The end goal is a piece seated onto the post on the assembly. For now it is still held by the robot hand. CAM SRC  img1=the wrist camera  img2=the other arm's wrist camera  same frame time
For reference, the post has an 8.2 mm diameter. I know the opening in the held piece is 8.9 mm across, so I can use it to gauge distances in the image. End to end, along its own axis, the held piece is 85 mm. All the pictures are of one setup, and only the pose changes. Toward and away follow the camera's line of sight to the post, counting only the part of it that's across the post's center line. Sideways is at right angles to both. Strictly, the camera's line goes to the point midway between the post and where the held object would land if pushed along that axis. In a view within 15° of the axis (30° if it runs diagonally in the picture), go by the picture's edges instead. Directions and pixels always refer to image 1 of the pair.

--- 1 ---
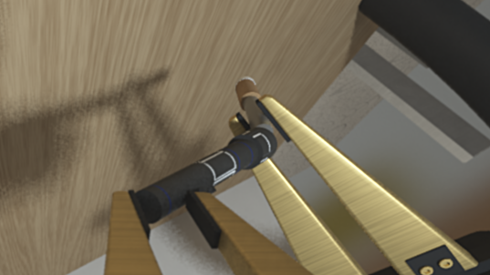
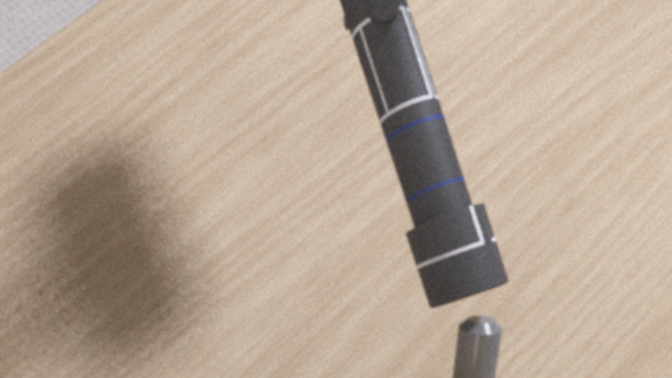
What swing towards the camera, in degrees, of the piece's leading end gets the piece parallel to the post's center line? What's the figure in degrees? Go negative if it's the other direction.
14

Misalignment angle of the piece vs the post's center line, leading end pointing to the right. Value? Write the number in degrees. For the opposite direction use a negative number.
24
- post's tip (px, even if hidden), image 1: (263, 134)

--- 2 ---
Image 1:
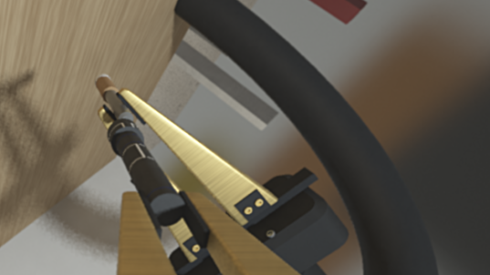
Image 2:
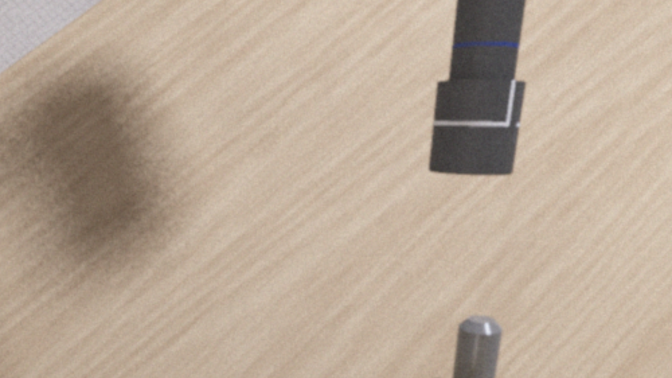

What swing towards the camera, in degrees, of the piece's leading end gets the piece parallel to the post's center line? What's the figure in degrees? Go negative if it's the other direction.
2
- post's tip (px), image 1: (126, 120)

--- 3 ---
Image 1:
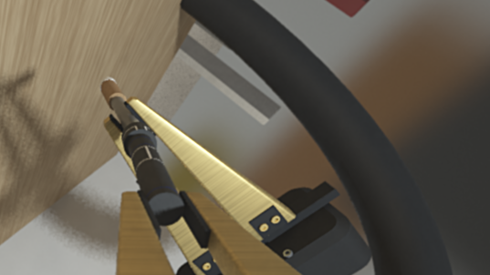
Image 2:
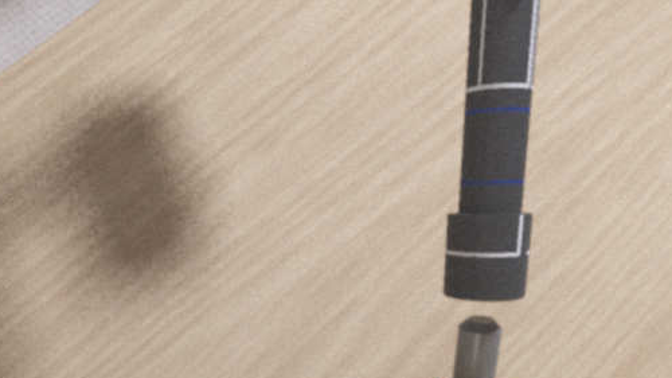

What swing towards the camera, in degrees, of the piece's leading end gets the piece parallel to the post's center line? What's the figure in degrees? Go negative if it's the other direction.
7

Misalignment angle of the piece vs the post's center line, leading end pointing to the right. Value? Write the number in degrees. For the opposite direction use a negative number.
2
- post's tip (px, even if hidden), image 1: (135, 133)

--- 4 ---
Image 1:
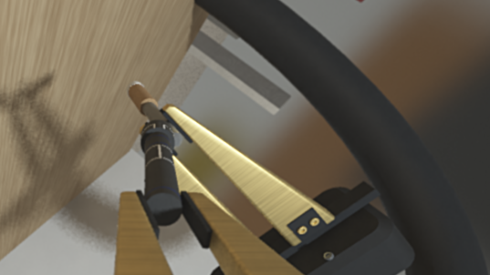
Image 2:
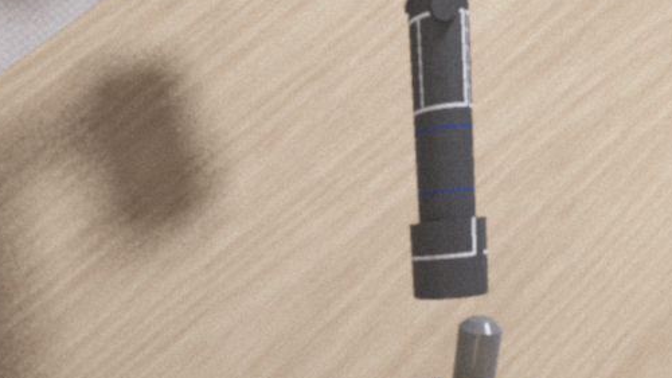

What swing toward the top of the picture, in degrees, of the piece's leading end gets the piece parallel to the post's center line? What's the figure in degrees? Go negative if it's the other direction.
4

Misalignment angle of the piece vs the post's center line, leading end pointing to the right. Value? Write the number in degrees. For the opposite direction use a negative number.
13
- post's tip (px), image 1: (174, 141)
